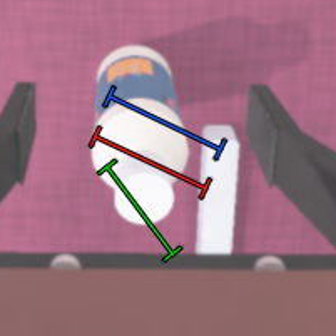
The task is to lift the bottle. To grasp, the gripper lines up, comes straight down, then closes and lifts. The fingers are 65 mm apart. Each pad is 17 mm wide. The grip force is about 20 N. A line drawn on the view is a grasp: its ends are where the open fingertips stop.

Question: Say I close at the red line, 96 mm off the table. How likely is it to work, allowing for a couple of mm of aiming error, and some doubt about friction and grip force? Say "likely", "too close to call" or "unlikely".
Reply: likely
